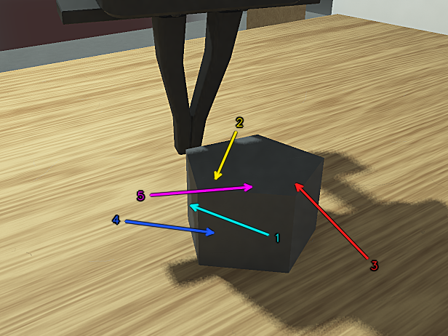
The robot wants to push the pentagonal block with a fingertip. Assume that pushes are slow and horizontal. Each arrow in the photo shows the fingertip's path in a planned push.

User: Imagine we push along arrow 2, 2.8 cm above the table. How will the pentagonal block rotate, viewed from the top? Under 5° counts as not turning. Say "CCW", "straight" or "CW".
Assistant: CCW
